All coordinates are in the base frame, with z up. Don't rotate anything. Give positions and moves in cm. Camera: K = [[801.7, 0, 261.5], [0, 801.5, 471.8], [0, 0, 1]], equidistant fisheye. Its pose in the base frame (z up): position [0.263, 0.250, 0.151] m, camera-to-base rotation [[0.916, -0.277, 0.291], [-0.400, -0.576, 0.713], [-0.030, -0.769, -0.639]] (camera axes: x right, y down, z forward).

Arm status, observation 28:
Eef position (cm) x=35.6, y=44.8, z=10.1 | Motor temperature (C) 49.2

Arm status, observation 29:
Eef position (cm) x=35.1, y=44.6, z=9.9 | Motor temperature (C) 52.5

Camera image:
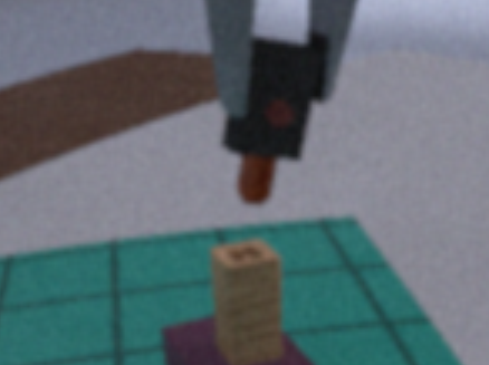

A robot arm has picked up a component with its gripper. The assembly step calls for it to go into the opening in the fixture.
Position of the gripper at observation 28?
x=35.6, y=44.8, z=10.1

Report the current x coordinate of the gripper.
35.1 cm
